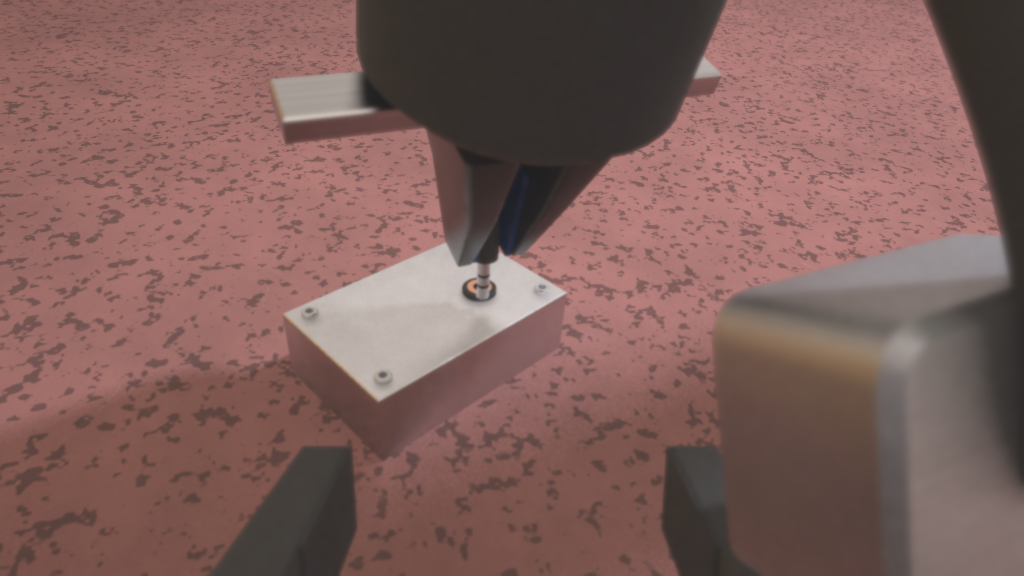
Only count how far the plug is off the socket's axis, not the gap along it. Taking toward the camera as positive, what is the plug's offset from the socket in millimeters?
9 mm
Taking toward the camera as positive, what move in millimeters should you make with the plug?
-9 mm
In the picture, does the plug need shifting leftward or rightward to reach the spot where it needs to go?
It needs shifting leftward.
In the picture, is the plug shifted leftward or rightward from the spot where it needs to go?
It's shifted rightward.
